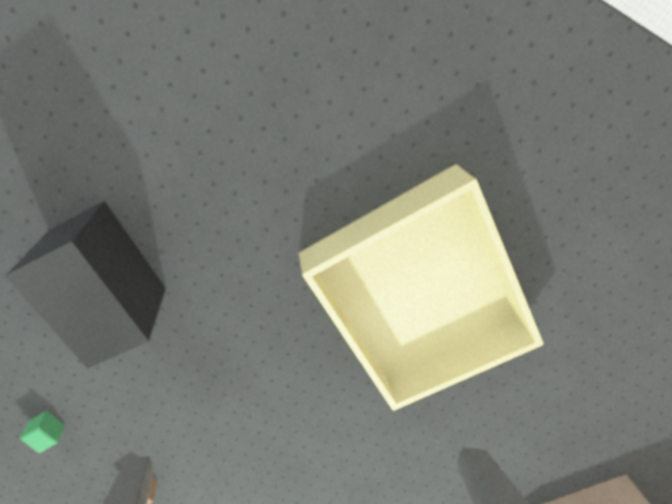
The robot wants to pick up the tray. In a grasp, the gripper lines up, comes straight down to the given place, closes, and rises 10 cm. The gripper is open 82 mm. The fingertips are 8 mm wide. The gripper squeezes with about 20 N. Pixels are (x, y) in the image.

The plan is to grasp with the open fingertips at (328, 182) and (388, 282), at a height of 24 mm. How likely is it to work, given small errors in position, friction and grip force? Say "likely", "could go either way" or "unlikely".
likely
